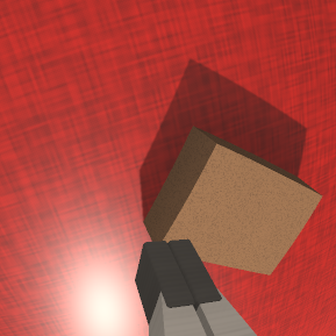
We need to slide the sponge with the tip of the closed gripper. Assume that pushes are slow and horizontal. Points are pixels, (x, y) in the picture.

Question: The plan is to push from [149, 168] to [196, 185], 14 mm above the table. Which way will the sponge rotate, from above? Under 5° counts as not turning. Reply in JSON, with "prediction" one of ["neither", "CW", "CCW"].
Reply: {"prediction": "neither"}
